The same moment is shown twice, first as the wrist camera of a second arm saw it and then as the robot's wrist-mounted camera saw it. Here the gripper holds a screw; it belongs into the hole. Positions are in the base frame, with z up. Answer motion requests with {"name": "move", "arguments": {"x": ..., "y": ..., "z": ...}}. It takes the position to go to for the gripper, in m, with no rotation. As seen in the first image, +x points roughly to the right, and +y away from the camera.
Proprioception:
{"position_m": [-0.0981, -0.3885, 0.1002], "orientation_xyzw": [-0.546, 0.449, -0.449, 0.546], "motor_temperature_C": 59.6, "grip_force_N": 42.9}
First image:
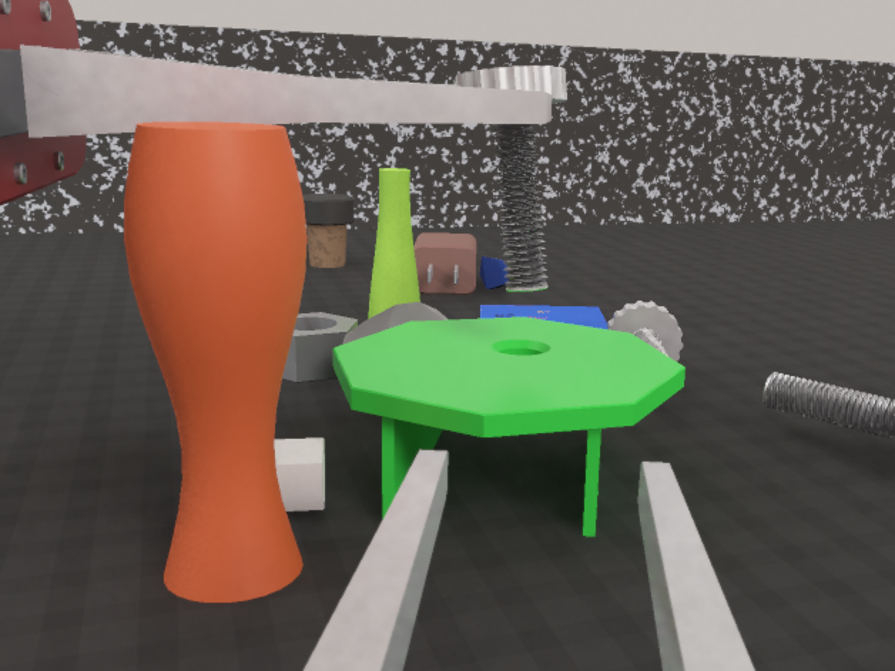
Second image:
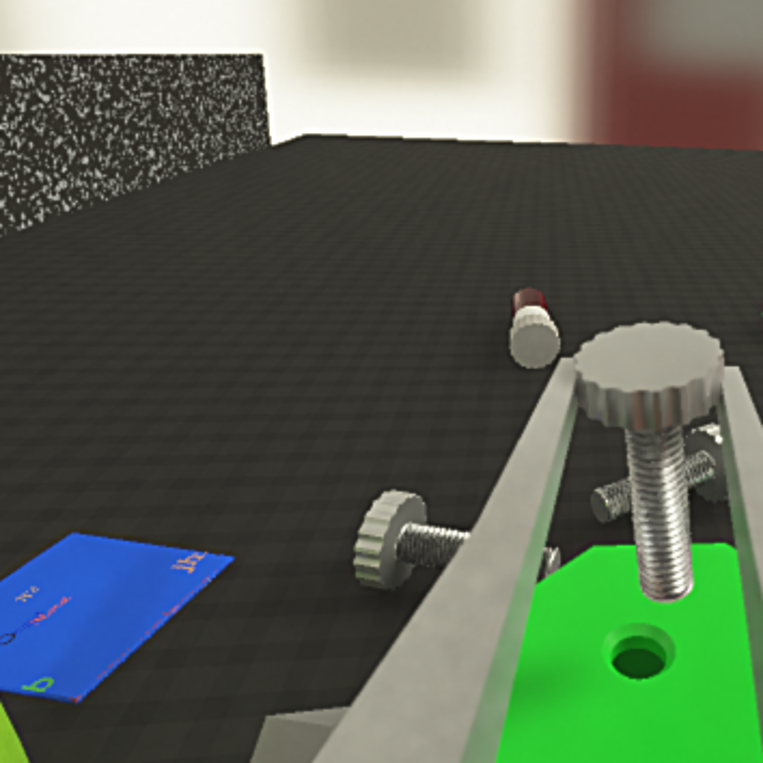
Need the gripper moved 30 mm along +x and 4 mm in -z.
{"name": "move", "arguments": {"x": -0.0681, "y": -0.3885, "z": 0.0962}}
